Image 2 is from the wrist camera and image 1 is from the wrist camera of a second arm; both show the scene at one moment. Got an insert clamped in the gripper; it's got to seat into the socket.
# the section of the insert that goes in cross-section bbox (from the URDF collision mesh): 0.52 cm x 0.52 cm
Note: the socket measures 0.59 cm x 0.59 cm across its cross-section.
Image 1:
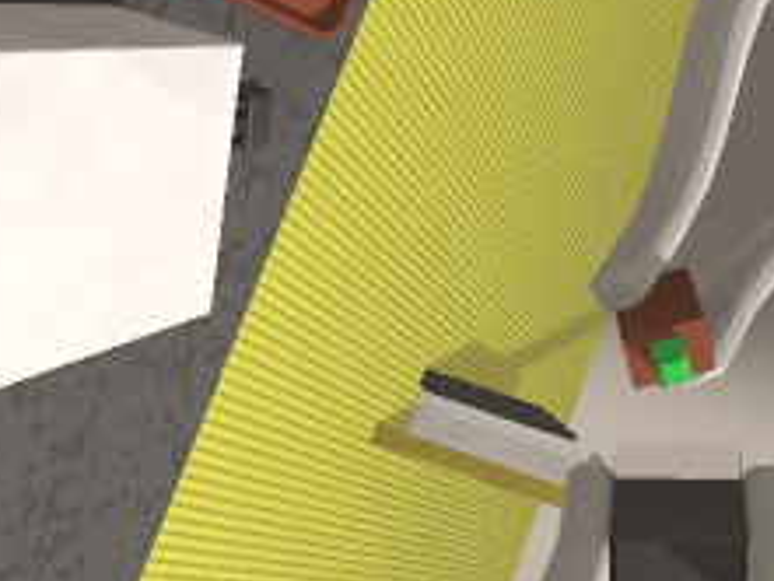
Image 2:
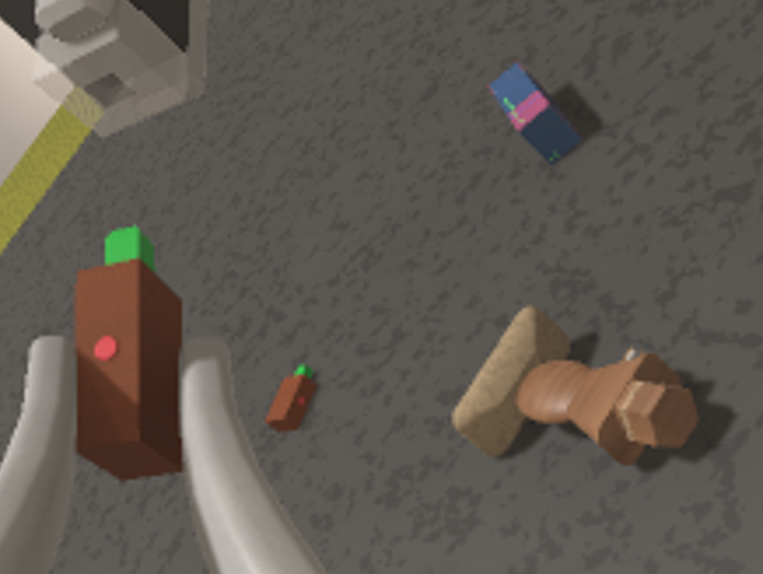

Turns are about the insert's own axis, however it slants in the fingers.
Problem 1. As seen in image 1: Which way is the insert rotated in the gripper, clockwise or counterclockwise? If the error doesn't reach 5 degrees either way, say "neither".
clockwise
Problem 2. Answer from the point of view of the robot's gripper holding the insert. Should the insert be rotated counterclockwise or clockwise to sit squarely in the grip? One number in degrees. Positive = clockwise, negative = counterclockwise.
26
